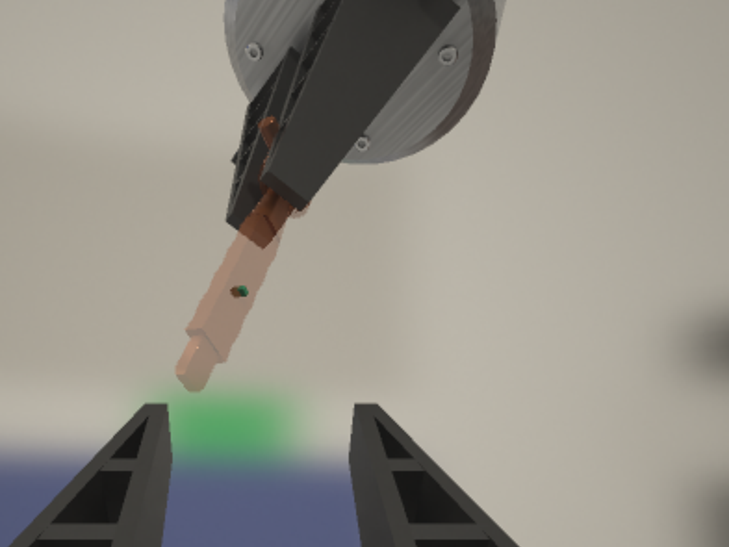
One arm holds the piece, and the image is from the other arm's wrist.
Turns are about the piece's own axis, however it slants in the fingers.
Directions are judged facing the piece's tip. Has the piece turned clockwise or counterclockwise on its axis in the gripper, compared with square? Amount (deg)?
clockwise, 30°
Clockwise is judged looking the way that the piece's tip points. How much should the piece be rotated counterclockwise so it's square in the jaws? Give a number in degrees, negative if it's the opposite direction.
-30
